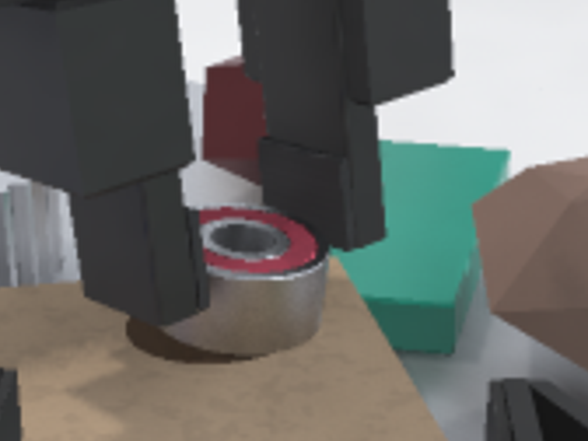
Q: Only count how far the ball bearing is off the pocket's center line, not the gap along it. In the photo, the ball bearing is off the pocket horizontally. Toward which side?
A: The right side

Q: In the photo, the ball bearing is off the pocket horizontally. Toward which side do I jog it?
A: The left side

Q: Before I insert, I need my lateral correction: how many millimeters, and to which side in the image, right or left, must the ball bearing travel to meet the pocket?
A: 3.0 mm, left

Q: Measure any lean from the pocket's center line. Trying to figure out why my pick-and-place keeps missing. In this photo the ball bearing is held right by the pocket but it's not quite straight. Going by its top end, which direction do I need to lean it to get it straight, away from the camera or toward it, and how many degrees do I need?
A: Away from the camera, 3°

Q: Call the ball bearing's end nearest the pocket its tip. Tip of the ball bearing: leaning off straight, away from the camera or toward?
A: Away

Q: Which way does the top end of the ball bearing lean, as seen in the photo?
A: Right

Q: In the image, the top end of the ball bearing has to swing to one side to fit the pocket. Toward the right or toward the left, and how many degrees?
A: Toward the left, 7°

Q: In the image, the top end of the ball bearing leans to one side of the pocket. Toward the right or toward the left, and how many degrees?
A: Toward the right, 7°
